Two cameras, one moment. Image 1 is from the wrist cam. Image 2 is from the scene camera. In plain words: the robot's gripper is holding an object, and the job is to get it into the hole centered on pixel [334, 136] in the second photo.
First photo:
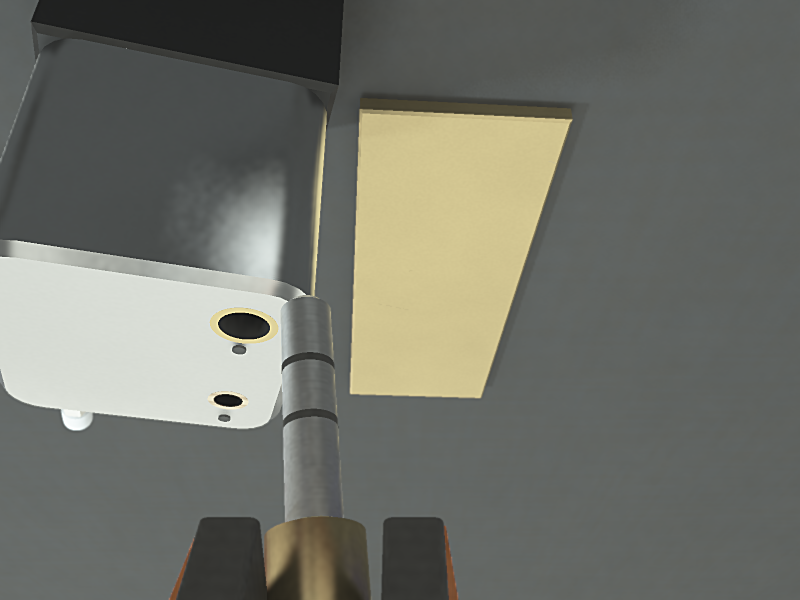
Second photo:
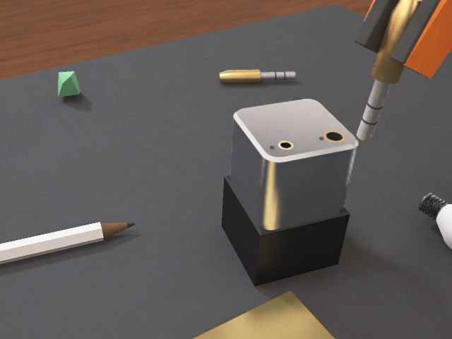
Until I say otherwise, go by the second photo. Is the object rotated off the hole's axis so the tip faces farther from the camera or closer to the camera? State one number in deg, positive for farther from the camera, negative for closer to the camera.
+3
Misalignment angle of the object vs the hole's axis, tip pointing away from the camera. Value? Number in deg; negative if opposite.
+3
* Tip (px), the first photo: (305, 305)
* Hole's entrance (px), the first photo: (244, 326)
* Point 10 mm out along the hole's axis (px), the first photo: (236, 391)
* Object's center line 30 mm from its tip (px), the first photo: (315, 535)
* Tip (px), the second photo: (363, 137)
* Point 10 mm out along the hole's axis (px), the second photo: (338, 116)
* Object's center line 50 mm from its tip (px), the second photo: (402, 28)
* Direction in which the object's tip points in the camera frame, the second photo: [-0.12, 0.76, 0.64]
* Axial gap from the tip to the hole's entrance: 2 mm
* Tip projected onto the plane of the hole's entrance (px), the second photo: (362, 141)
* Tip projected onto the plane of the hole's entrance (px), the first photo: (306, 294)
